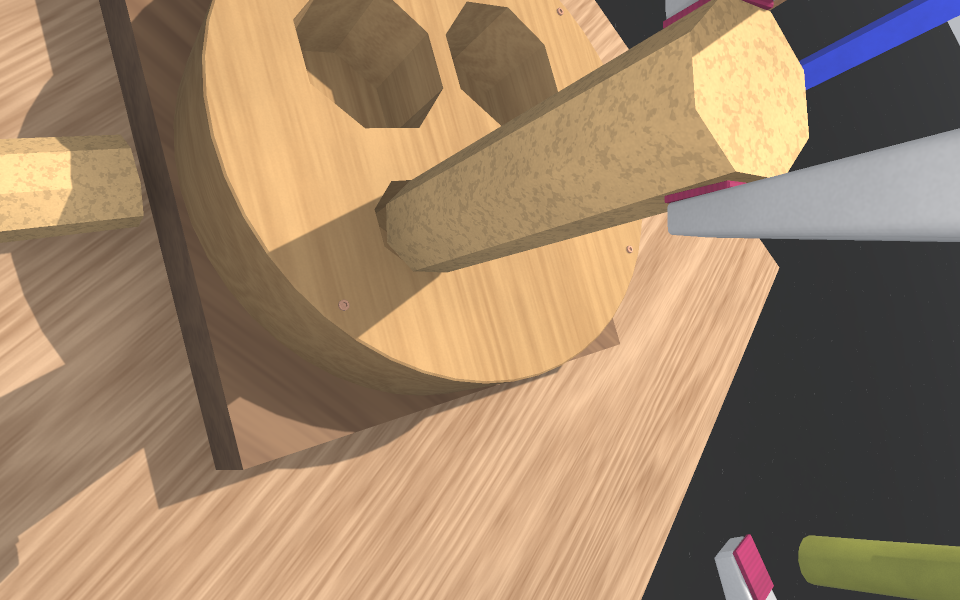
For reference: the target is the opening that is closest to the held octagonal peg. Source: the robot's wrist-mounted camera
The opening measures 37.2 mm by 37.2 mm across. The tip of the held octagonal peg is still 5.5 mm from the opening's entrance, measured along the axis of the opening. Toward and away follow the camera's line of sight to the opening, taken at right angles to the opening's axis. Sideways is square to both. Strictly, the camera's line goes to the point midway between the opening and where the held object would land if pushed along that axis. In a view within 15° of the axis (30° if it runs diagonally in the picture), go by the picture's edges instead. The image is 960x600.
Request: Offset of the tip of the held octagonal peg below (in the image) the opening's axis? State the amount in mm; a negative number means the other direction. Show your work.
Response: Tip at (428, 227), opening at (419, 223)
Gap along the axis ≈ 5.5 mm
Pushed straight in, it lands at (421, 231)
Its miss has a component of 8.2 px toward the bottom of the picture
Scale that way ≈ 2.47 px/mm
Offset = 8.2 / 2.47 = 3.3 mm
Answer: 3.3
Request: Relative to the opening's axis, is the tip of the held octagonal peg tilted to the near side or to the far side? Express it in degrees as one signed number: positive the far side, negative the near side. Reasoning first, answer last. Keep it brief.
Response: If it were straight, the held octagonal peg would be seen about 36° from end-on
It's seen about 29° from end-on
Its tail end leans 36 - 29 = 7° to the near side, so its tip points to the far side
Answer: 7
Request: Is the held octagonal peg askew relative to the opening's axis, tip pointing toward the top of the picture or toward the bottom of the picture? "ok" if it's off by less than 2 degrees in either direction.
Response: Up
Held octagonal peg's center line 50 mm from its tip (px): (495, 198)
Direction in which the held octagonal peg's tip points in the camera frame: [-0.52, 0.08, 0.85]
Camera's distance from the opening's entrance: 26.4 cm
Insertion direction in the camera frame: [-0.57, 0.21, 0.79]
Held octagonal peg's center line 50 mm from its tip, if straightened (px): (502, 182)
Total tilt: 8 degrees
